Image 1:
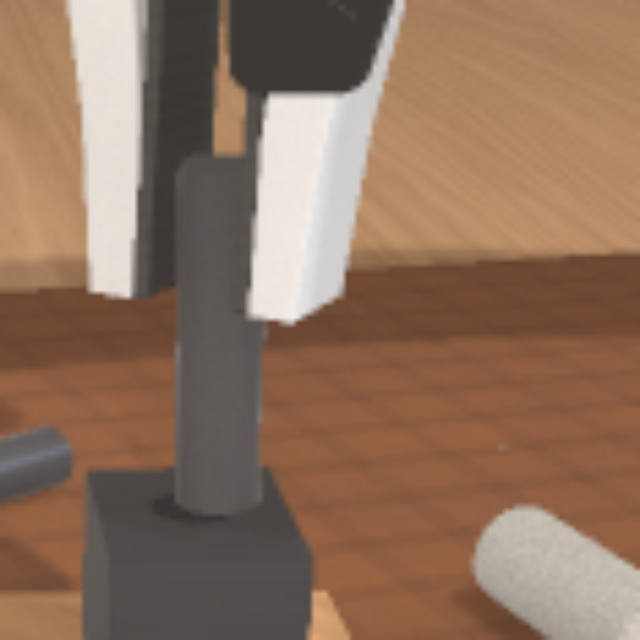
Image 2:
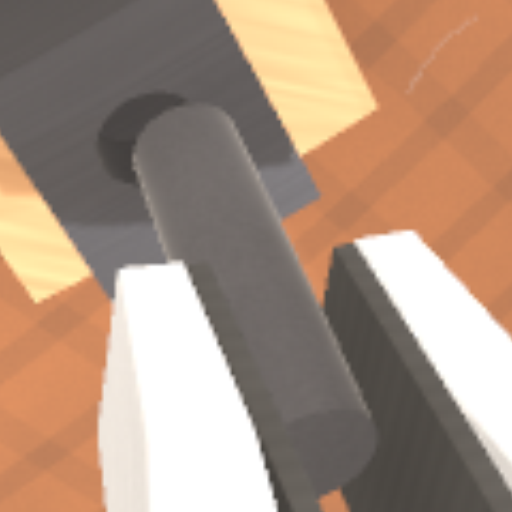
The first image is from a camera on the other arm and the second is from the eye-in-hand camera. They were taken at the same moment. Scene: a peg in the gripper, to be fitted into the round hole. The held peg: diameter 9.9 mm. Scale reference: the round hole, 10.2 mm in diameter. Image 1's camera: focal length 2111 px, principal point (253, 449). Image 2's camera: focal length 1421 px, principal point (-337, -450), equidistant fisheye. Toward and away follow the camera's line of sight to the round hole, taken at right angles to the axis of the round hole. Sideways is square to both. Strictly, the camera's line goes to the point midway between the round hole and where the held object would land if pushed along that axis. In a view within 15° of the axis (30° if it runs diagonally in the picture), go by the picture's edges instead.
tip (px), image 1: (216, 498)
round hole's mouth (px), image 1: (192, 507)
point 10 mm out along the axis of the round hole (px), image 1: (196, 427)
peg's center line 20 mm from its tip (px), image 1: (220, 337)
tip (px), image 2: (185, 148)
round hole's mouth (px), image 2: (149, 139)
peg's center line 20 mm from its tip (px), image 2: (241, 283)
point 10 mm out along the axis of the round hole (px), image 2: (175, 197)
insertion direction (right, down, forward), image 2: [0.08, -0.13, 0.99]
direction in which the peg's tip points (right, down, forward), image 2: [0.08, -0.19, 0.98]
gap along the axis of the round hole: 1.8 mm
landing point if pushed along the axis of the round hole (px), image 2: (180, 138)
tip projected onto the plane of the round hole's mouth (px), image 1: (215, 512)
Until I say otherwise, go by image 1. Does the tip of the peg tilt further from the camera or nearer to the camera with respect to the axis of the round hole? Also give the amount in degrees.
3° further
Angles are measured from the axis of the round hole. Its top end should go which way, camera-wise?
Away from the camera.
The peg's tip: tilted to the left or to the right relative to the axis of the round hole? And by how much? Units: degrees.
1° right
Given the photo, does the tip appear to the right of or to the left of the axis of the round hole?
right
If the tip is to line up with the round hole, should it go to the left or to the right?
left
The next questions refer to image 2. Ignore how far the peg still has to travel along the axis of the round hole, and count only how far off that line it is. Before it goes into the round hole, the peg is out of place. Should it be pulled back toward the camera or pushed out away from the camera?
Pulled back
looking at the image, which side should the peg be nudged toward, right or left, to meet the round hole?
left
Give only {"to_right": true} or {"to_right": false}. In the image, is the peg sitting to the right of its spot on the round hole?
{"to_right": true}
